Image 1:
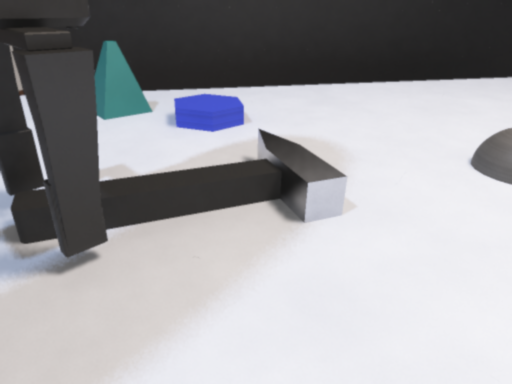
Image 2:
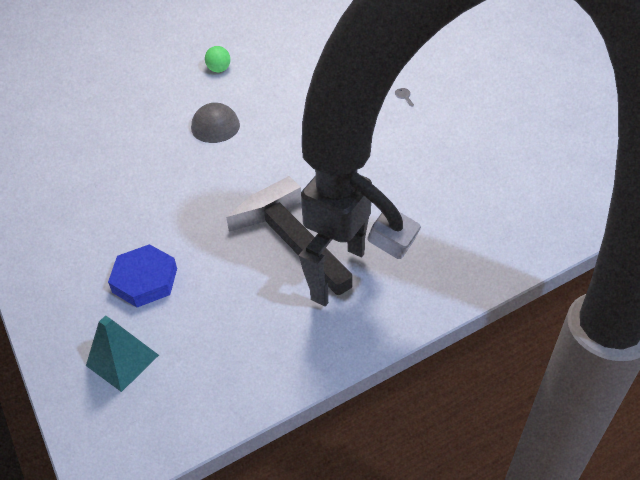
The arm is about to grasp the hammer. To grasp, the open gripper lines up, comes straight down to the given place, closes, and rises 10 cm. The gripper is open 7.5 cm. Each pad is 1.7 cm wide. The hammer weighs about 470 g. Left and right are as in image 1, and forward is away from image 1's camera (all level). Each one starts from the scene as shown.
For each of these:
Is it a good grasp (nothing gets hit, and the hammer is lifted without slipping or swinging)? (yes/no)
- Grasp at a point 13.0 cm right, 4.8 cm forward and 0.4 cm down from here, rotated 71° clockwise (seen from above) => yes
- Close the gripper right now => no
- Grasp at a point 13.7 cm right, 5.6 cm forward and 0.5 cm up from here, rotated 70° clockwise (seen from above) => yes
